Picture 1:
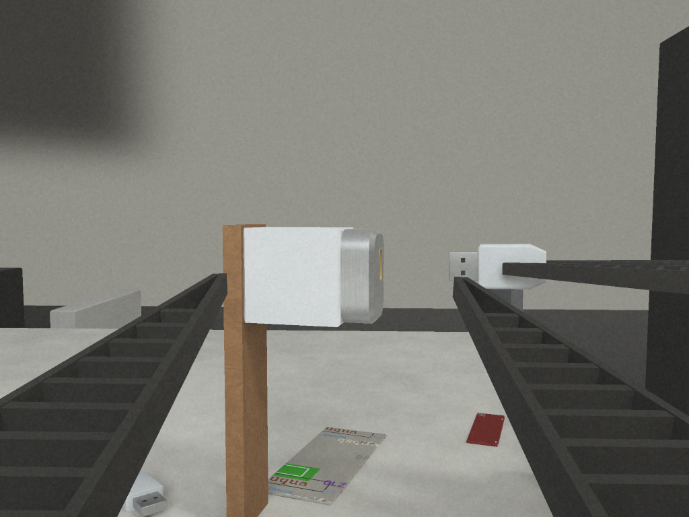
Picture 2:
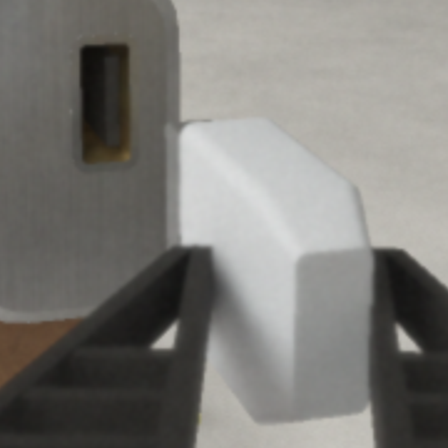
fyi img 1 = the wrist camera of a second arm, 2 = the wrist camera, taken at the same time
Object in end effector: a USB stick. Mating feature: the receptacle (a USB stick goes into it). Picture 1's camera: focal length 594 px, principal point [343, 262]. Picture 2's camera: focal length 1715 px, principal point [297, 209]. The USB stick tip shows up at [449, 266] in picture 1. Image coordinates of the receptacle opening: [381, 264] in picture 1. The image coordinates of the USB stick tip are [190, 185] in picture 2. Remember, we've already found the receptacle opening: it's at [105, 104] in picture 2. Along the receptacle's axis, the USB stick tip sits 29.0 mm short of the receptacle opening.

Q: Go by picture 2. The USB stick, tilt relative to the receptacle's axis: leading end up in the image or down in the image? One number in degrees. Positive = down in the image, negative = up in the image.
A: 1
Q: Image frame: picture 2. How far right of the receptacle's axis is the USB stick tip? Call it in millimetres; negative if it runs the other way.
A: 1.1
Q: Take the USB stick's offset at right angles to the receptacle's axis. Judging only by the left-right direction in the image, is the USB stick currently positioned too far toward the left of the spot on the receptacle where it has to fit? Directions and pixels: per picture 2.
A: No
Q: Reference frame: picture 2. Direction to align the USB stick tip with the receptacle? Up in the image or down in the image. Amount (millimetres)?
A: 0.3 mm up
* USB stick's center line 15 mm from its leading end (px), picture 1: [486, 266]
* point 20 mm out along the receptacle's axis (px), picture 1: [427, 265]
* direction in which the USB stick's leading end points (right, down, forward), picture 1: [-0.97, 0.00, 0.25]
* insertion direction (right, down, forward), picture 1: [-0.97, -0.02, 0.24]
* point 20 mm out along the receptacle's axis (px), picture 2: [153, 156]
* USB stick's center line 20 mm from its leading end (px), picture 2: [255, 253]
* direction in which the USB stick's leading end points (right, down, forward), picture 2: [-0.31, -0.28, 0.91]
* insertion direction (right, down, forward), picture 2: [-0.33, -0.30, 0.90]
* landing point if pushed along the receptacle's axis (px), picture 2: [115, 105]
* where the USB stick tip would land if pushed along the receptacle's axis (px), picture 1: [381, 264]
